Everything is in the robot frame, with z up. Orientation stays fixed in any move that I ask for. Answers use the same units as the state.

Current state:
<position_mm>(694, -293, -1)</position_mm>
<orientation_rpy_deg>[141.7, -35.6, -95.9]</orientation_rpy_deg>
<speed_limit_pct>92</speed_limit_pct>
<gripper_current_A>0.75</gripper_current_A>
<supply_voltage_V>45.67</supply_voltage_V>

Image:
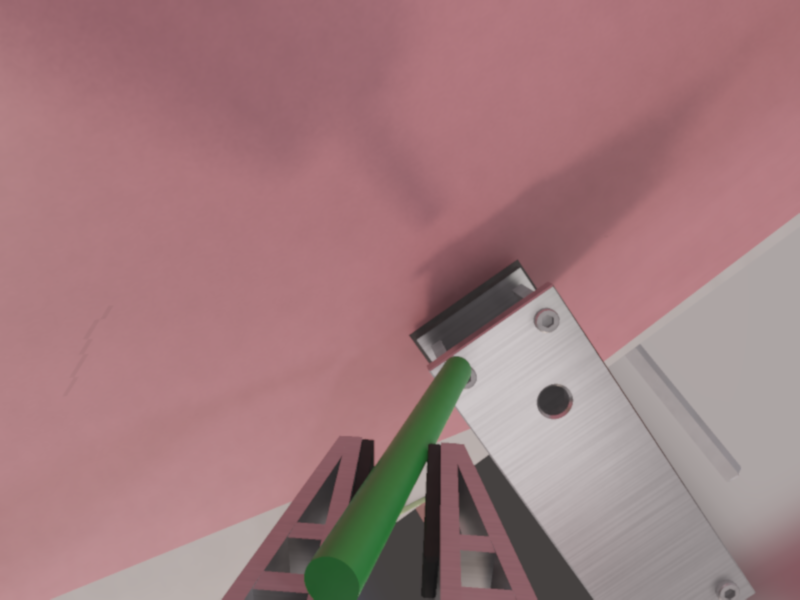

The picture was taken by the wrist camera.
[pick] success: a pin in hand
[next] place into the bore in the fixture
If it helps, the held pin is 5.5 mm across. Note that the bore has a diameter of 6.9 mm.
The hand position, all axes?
(694, -293, -1)
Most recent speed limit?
92%
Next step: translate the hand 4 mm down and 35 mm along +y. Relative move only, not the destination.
(0, 35, -4)
